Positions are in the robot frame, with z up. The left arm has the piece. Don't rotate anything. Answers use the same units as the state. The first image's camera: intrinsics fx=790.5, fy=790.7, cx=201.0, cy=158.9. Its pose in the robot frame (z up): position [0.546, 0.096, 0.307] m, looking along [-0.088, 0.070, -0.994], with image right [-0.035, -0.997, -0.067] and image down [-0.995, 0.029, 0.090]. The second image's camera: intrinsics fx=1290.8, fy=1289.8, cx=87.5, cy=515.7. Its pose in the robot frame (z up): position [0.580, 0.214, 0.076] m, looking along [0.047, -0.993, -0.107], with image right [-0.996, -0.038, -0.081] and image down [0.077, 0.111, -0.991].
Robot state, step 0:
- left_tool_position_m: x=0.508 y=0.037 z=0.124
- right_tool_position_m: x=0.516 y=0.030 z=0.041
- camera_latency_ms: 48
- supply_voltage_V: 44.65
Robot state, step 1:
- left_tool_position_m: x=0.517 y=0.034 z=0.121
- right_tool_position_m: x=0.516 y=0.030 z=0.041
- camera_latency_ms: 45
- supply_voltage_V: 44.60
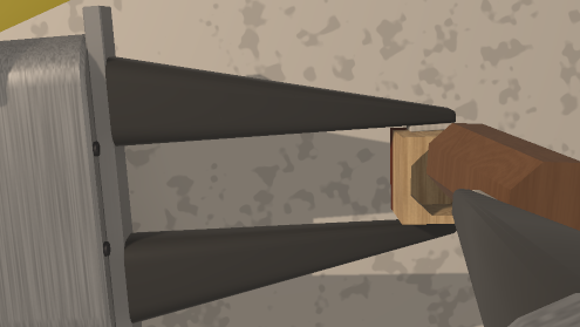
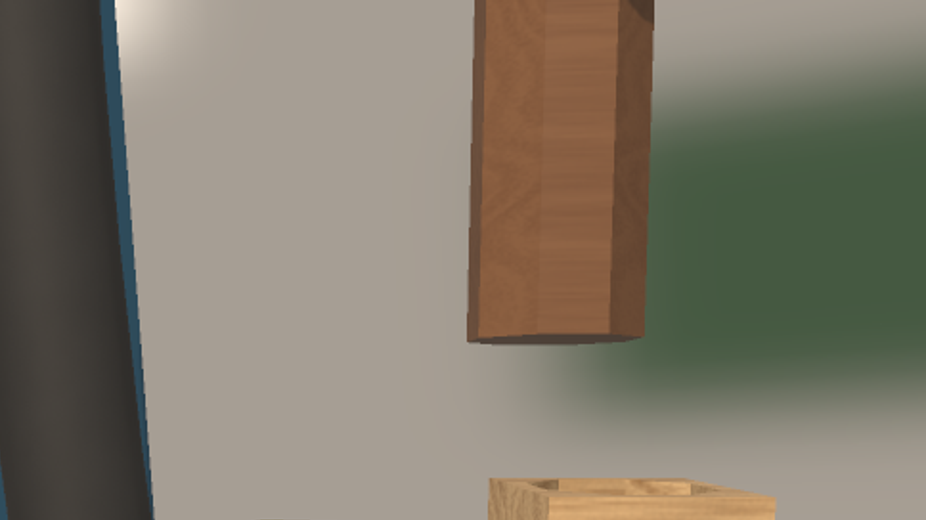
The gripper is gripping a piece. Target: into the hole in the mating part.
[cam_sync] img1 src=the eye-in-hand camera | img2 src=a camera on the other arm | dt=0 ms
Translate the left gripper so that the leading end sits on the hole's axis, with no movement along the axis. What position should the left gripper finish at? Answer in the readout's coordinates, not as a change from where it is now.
x=0.507 y=0.034 z=0.120
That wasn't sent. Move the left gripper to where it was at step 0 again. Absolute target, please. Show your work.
Now at x=0.517 y=0.034 z=0.121
Move by x=-0.009 y=0.003 z=0.003
x: 0.517 - 0.009 = 0.508
y: 0.034 + 0.003 = 0.037
z: 0.121 + 0.003 = 0.124
Answer: x=0.508 y=0.037 z=0.124
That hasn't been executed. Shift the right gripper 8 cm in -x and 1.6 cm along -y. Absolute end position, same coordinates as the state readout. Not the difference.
x=0.436 y=0.014 z=0.041
